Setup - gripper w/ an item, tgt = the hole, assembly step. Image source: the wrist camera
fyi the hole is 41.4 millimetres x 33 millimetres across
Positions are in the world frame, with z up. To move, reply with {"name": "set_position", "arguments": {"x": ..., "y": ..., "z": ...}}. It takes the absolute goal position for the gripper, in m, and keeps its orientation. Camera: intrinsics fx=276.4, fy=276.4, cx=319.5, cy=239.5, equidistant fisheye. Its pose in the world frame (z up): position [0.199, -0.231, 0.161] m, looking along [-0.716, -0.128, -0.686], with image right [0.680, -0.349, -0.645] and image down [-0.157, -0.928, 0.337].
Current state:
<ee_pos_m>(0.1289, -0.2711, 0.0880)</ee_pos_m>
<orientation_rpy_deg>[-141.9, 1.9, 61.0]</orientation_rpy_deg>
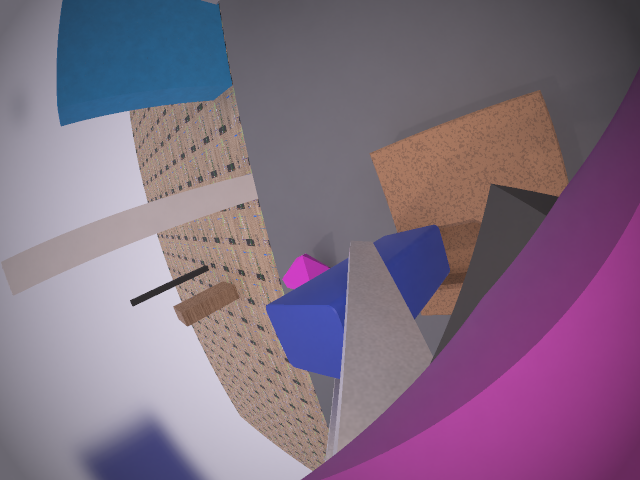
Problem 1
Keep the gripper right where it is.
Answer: {"name": "set_position", "arguments": {"x": 0.1289, "y": -0.2711, "z": 0.0880}}
